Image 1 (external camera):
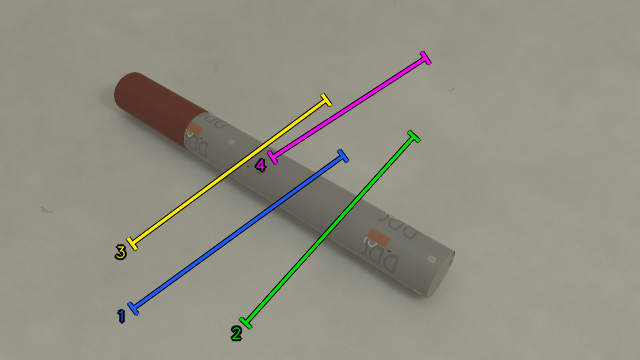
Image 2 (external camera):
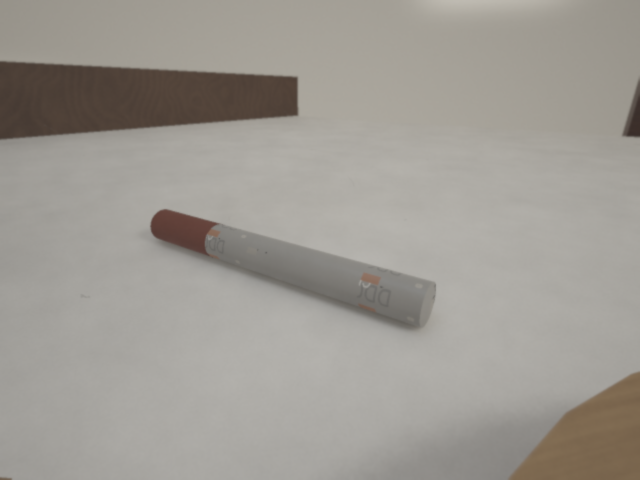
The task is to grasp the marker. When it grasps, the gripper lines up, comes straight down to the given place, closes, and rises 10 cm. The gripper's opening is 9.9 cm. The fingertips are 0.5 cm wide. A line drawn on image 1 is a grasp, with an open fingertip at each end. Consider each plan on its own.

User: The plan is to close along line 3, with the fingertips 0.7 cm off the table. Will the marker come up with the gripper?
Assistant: Yes

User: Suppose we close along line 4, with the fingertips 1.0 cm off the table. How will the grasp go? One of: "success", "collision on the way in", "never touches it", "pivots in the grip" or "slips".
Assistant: collision on the way in
